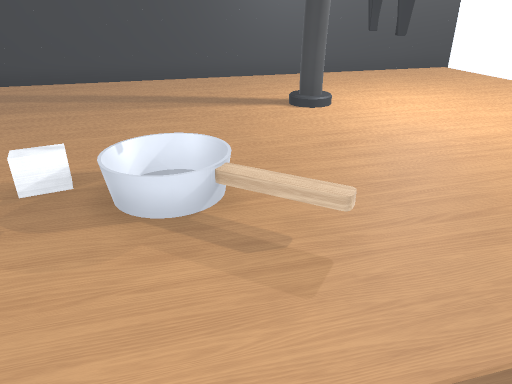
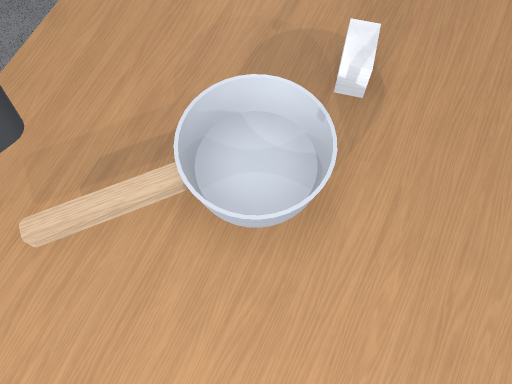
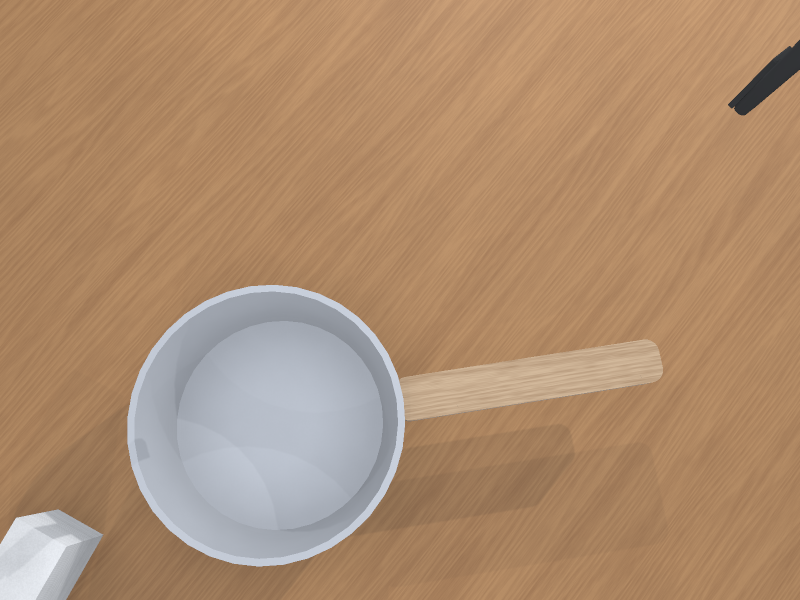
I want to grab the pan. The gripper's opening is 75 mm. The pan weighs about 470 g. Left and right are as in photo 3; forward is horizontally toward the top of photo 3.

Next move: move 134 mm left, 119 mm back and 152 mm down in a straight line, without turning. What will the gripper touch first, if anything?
The pan
